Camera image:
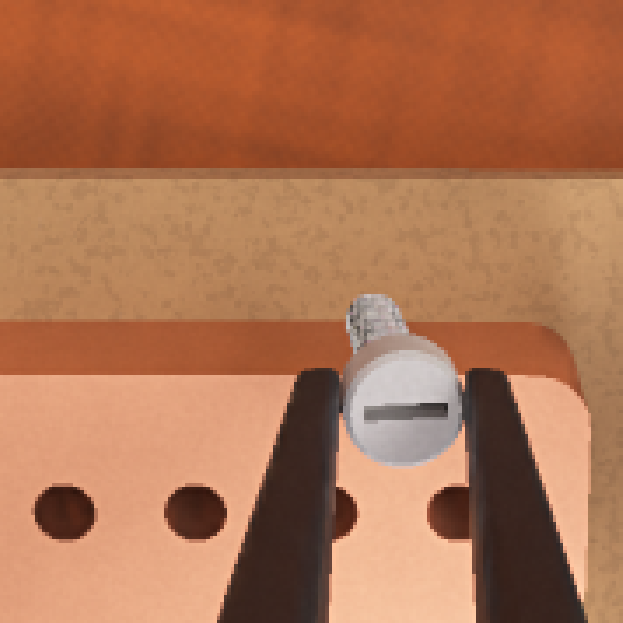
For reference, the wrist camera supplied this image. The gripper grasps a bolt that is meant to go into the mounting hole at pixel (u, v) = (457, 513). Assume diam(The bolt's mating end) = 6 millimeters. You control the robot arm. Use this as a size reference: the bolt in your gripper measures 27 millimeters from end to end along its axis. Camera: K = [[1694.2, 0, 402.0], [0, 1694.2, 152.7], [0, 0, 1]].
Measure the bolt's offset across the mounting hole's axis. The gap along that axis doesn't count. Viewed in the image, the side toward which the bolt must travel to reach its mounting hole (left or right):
Right

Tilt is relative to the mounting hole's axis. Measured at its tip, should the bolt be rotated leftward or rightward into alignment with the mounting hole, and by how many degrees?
Rightward, 7°

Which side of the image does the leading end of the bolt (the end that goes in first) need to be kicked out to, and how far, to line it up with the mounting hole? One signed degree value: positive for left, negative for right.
-7°

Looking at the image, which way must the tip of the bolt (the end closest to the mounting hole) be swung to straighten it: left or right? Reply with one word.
right

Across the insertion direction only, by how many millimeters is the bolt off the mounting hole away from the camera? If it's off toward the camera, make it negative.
-24.5 mm

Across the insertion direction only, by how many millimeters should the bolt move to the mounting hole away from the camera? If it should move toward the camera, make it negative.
+24.5 mm

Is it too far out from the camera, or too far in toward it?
Too far in toward the camera, 24.5 mm.

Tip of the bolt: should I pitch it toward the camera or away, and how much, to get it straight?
Toward, 2°
